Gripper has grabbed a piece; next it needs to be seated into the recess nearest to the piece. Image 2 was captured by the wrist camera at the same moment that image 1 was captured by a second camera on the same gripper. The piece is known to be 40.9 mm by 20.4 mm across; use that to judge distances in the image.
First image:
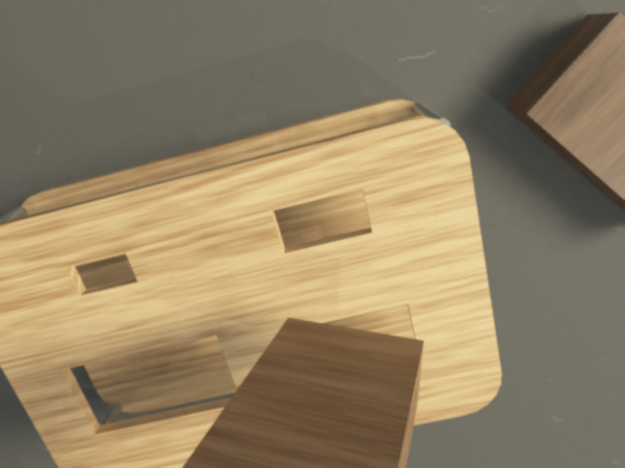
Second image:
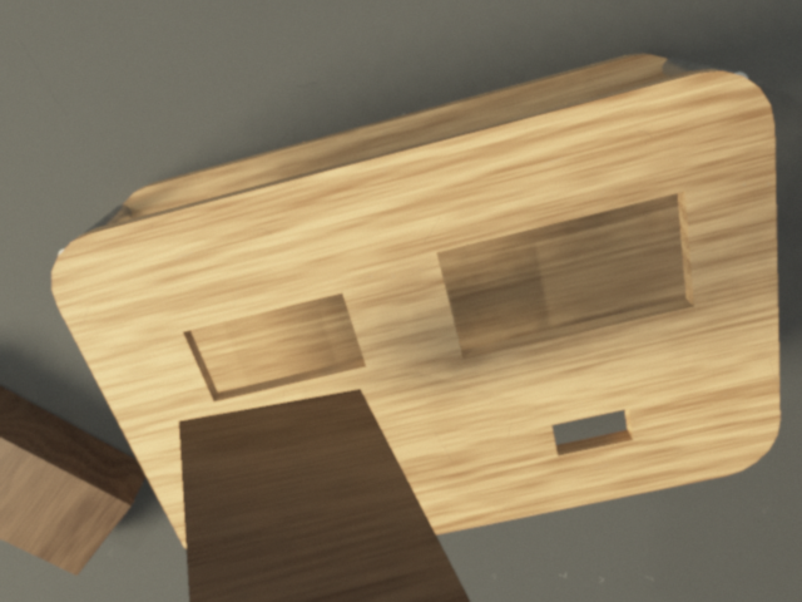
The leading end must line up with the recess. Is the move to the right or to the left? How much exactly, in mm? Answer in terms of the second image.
6 mm left
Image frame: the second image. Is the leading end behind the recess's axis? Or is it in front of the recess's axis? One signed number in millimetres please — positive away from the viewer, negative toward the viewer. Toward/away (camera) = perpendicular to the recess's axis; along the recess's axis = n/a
9
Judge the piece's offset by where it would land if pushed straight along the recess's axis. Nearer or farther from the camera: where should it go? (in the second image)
nearer
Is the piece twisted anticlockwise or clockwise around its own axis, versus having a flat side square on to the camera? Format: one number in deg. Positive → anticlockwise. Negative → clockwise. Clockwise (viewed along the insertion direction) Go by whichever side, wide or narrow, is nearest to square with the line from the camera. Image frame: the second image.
-8
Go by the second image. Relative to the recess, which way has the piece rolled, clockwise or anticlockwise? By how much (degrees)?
15° clockwise
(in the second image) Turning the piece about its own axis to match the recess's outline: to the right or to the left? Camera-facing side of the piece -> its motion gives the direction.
left
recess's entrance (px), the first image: (354, 343)
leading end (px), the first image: (352, 357)
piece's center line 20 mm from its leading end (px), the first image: (335, 398)
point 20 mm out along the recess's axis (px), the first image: (359, 379)
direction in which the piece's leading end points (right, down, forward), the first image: [0.31, -0.34, 0.89]
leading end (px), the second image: (276, 440)
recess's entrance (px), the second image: (275, 349)
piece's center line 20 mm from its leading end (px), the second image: (291, 497)
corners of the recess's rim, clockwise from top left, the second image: (182, 331), (342, 292), (366, 366), (213, 402)
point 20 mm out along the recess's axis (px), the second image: (262, 392)
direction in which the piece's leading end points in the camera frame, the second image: [-0.31, -0.41, 0.86]
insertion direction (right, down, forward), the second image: [-0.01, -0.42, 0.91]
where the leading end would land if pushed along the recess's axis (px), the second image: (289, 385)
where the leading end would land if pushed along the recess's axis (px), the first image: (347, 316)
